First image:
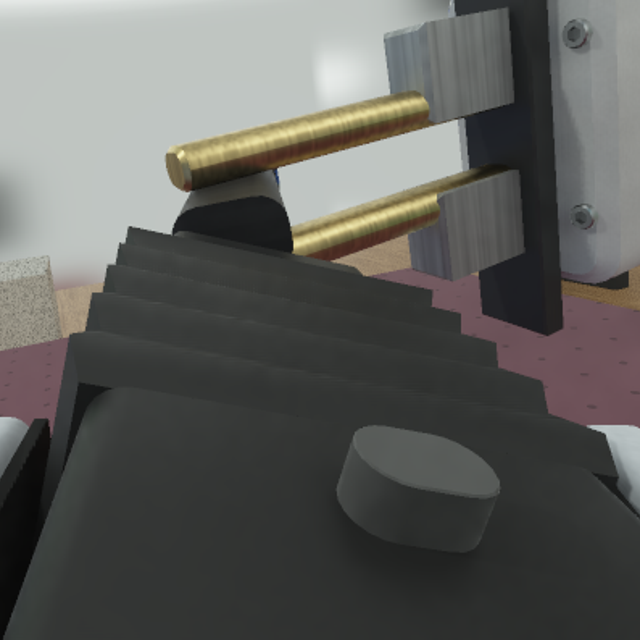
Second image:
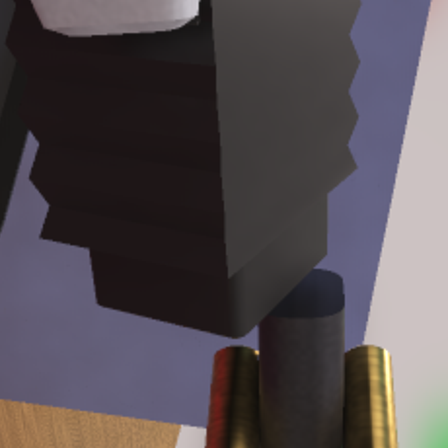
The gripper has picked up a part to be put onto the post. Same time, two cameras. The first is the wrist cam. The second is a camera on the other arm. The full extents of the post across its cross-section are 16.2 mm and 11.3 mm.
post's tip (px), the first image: (232, 242)
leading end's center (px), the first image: (251, 320)
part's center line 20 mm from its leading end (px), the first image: (269, 396)
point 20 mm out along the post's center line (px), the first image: (227, 294)
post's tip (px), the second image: (301, 291)
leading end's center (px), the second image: (218, 277)
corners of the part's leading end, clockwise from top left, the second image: (91, 305), (200, 227), (331, 252), (241, 342)
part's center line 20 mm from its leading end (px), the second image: (208, 128)
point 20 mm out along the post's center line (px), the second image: (300, 142)
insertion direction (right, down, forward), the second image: [0.00, 0.91, 0.40]
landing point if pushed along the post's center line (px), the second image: (219, 293)
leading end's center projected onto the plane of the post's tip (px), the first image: (251, 314)
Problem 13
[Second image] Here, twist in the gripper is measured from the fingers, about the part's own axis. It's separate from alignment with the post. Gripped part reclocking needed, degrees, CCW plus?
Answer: +13°
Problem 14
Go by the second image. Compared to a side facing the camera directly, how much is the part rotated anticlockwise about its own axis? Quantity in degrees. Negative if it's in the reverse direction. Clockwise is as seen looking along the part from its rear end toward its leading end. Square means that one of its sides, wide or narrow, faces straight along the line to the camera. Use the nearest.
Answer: -32
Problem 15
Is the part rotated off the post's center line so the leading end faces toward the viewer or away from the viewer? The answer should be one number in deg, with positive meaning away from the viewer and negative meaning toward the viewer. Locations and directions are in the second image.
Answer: 5
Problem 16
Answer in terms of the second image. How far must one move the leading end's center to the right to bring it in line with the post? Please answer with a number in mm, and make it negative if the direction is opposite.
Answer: 10.8
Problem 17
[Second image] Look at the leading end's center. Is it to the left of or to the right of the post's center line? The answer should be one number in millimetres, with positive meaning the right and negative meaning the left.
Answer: -10.8
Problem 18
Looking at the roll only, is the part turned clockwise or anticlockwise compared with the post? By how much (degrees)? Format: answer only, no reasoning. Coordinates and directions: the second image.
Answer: 24° clockwise
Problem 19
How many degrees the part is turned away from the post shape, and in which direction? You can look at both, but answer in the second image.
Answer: 24° clockwise
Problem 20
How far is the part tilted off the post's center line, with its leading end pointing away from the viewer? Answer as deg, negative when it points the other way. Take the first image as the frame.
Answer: 1
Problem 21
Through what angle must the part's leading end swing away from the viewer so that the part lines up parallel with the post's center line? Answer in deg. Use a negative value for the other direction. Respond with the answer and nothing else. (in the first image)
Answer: -1
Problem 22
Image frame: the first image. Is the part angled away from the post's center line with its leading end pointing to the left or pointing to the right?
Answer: left
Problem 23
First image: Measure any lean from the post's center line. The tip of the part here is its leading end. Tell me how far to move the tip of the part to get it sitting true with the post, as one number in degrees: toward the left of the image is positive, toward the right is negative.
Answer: -5°
